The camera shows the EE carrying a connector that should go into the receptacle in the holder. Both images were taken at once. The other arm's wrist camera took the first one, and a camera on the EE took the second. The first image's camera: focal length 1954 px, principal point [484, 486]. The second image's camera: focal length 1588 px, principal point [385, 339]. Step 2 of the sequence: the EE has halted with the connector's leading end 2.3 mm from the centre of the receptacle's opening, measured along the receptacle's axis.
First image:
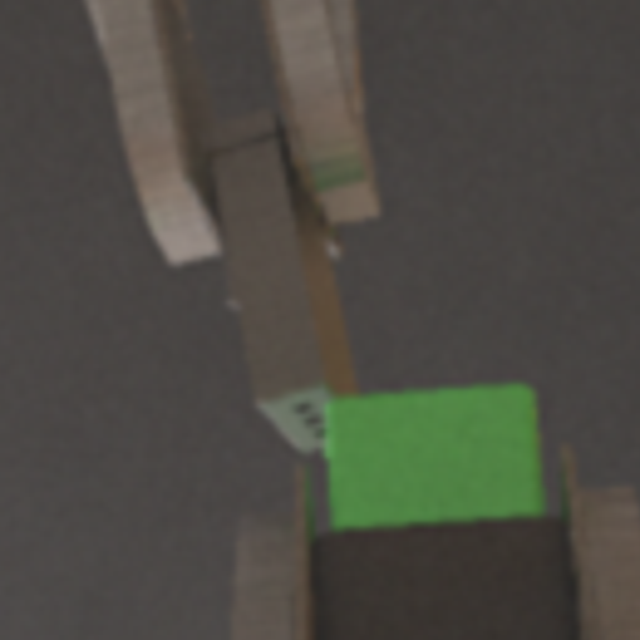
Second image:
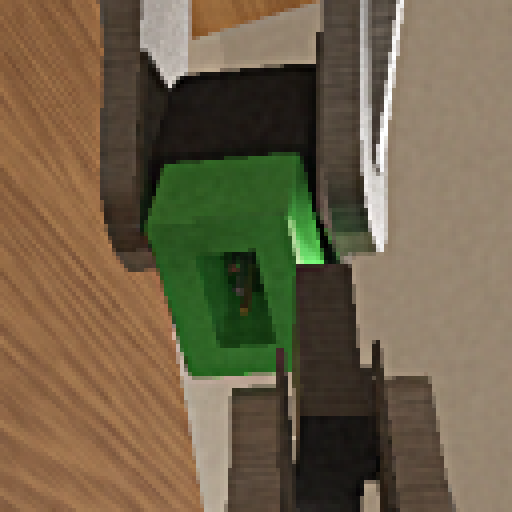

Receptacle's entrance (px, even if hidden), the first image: [433, 444]
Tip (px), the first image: [313, 420]
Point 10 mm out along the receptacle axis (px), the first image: [423, 314]
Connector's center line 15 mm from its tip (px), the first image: [276, 234]
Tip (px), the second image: [320, 309]
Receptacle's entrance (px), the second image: [236, 300]
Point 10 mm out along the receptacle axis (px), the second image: [222, 371]
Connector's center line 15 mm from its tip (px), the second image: [327, 418]
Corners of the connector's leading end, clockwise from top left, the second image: [295, 262], [351, 263], [345, 353], [291, 353]
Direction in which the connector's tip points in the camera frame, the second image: [-0.07, -0.63, 0.78]
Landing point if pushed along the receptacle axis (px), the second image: [323, 293]
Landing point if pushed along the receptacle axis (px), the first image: [314, 451]
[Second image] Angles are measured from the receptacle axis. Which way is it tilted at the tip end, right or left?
left
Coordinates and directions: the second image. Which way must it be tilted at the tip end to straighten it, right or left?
right
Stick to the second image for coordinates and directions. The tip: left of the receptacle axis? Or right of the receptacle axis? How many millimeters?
8 mm right
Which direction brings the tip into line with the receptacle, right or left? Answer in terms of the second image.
Left
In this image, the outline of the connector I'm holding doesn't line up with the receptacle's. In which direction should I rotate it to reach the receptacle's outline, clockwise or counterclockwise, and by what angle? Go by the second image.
Counterclockwise, 12°.
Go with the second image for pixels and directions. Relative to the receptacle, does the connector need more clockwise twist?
No.
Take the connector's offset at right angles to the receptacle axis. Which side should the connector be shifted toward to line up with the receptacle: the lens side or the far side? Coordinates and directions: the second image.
the far side
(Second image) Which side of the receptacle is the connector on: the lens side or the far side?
the lens side
